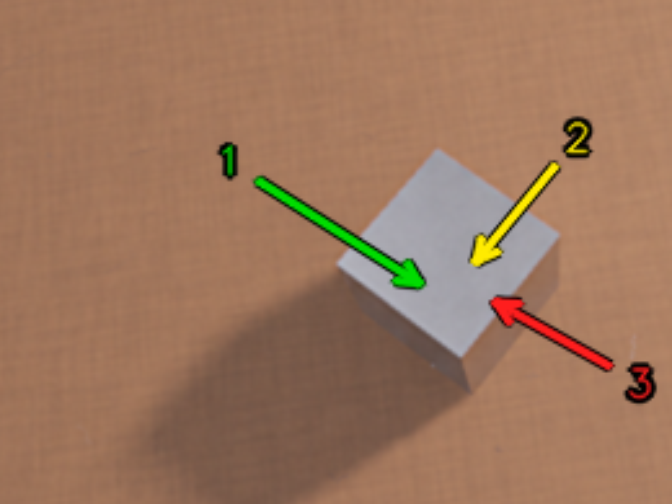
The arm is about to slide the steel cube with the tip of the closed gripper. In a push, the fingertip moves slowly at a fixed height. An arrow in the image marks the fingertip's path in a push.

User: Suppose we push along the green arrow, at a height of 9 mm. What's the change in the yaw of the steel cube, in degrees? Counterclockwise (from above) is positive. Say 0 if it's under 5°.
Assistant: 21
